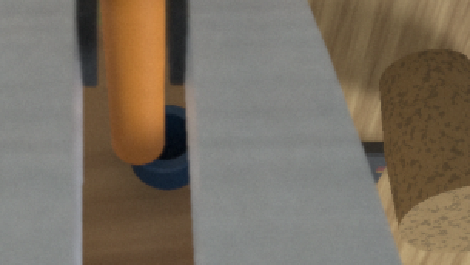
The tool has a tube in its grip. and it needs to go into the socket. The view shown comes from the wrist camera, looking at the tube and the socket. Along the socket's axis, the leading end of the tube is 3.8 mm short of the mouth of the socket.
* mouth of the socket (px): x=165, y=136
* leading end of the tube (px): x=137, y=140
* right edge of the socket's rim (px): x=192, y=131
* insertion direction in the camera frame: [0.13, 0.66, 0.74]
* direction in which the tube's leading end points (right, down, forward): [0.05, 0.57, 0.82]
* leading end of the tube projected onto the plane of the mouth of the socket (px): x=140, y=152

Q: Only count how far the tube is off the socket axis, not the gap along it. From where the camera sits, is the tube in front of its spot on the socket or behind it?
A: in front

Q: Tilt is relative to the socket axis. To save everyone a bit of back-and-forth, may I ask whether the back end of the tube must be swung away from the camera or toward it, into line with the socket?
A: Away

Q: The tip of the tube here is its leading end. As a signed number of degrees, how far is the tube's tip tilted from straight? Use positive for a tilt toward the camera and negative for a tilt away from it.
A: -7°

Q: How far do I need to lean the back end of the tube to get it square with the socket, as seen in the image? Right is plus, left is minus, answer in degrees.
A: -4°
